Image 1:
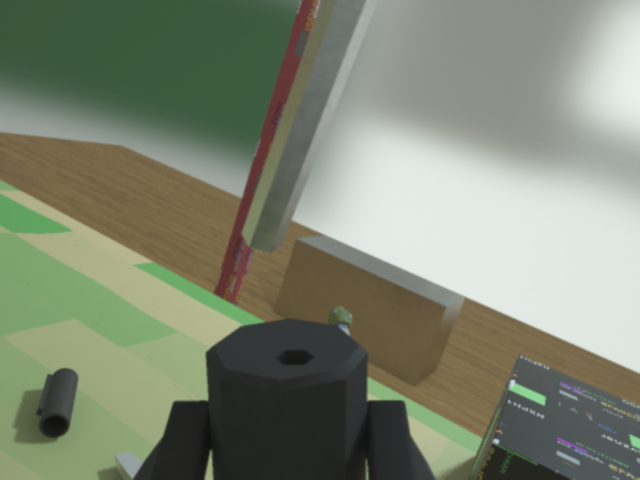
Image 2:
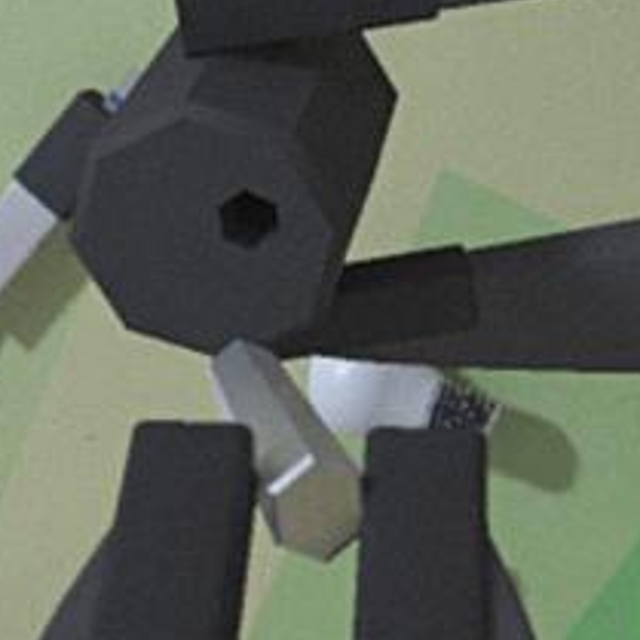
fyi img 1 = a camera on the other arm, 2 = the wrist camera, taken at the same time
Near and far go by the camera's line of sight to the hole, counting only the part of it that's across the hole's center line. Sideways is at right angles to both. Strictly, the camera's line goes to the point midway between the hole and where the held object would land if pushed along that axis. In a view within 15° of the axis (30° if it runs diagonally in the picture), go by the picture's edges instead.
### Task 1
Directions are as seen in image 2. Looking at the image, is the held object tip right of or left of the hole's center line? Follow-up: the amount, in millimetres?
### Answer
right, 6.7 mm

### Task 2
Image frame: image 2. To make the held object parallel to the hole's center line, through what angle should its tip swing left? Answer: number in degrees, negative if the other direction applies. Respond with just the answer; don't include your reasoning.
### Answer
-6

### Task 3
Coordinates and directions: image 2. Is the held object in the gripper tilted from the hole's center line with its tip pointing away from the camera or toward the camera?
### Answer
away

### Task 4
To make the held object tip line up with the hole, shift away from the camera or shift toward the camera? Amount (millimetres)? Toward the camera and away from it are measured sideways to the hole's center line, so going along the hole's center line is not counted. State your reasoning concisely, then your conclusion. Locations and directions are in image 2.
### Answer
Image 2: tip at (242, 375), hole at (249, 221)
Image 1: tip at (260, 241), hole at (294, 357)
Let g be the gap along the axis, d the offset away from image 2's camera, and s the offset to the right in image 2
s ≈ 6.7 mm
In image 2 it looks 15.5 mm out along the axis: 0.49 g + 0.87 d - 0.03 s = 15.5
In image 1 it looks 22.6 mm out along the axis: 0.91 g + 0.24 d - 0.35 s = 22.6
Solving: g = 26.6 mm, d = 3.1 mm
So: toward, 3.1 mm
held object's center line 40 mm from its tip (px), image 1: (330, 52)
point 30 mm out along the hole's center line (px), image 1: (291, 221)
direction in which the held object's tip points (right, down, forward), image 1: [-0.33, 0.77, 0.55]
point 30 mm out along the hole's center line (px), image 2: (189, 343)
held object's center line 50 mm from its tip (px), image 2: (289, 456)
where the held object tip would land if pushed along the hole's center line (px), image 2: (290, 263)
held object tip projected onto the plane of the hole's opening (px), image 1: (265, 366)

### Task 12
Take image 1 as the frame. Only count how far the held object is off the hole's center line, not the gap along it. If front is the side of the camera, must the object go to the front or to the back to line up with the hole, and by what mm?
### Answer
To the back, 3.8 mm.
